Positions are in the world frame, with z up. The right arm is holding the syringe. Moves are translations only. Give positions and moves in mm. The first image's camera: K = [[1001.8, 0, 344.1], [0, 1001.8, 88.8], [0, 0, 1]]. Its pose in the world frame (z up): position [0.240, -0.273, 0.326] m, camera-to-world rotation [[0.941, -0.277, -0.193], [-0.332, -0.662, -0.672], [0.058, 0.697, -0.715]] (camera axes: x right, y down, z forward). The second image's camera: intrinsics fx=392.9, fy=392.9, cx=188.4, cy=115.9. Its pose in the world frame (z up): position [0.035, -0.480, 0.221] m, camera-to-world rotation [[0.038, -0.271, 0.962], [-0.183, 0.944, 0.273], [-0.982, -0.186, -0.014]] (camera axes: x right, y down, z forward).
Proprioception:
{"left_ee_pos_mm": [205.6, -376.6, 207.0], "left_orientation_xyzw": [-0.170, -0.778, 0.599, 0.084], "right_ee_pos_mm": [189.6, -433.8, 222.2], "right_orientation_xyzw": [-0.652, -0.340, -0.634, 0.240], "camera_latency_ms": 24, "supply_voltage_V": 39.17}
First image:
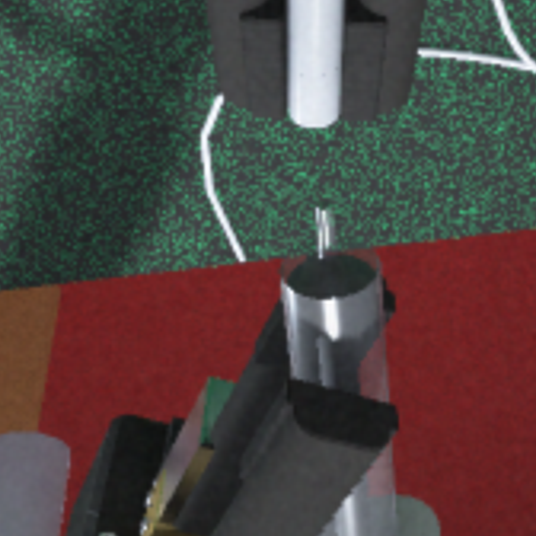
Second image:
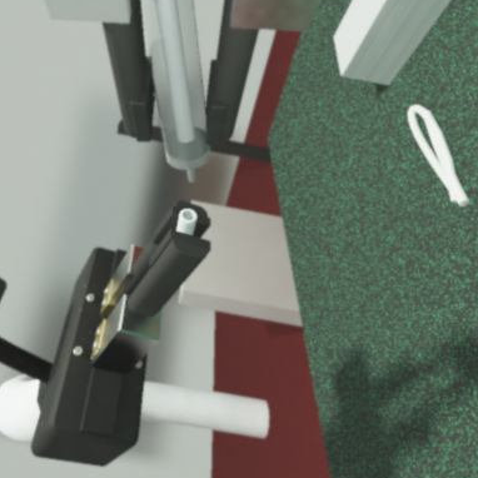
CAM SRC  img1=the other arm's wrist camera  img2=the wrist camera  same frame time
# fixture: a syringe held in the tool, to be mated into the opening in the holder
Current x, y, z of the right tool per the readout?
[189.6, -433.8, 222.2]
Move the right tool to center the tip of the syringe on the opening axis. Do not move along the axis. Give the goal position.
[187.7, -433.1, 220.8]
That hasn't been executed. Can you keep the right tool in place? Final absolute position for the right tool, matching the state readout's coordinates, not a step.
[189.6, -433.8, 222.2]
